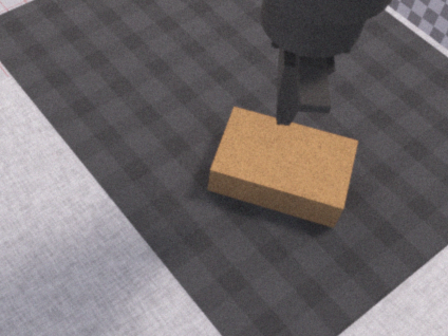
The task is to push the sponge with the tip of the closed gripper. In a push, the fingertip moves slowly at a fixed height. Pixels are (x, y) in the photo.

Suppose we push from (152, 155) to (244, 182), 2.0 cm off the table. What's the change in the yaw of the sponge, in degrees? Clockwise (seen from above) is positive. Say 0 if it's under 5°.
-17
